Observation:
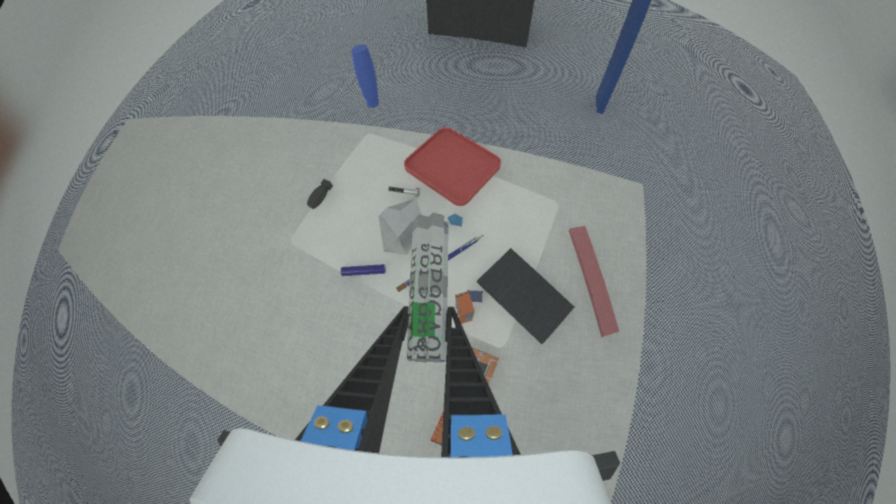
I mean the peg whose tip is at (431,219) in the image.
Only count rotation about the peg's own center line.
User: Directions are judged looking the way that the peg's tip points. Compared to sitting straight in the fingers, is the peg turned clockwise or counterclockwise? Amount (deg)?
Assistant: Clockwise, 30 degrees
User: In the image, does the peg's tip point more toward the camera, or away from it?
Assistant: Away
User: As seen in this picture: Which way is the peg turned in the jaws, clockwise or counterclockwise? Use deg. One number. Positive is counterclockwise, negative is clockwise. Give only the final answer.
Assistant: -30
